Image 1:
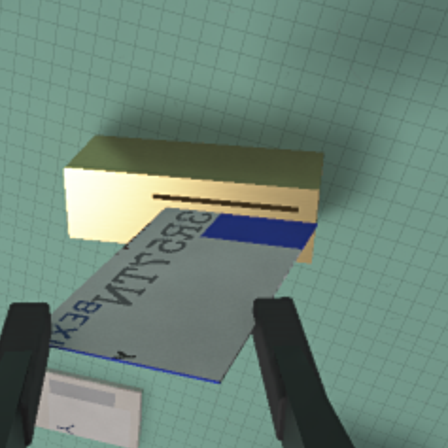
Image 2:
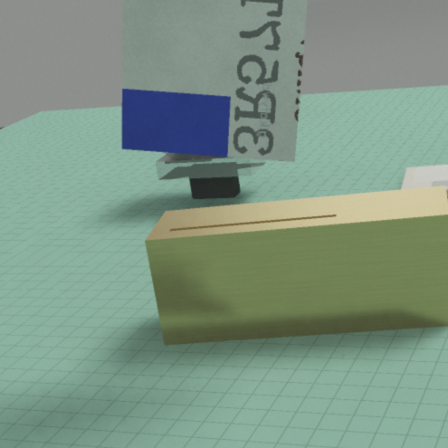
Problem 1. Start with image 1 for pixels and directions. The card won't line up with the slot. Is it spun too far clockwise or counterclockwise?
It's spun 5° too far counterclockwise.
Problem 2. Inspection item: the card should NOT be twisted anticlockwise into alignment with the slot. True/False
True
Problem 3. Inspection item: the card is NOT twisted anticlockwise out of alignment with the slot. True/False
False
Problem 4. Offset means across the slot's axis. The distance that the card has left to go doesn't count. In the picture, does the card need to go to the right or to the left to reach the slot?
It needs to go to the left.
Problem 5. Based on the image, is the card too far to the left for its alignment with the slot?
No
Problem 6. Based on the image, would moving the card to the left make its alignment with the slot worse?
No
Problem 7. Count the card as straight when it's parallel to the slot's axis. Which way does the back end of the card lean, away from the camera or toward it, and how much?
Away from the camera, 3 degrees.
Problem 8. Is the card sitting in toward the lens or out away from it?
in
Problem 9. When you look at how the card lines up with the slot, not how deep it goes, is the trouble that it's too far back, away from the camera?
No
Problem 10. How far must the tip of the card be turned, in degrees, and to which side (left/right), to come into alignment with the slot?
11 degrees, left
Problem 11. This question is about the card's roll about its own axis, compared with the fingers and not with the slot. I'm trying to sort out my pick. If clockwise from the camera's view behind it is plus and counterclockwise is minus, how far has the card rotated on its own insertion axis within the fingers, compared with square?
-5°
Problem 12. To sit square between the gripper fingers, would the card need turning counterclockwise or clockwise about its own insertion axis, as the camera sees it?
Clockwise
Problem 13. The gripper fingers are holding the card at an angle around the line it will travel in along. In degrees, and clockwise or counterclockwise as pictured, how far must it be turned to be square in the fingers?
5 degrees, clockwise
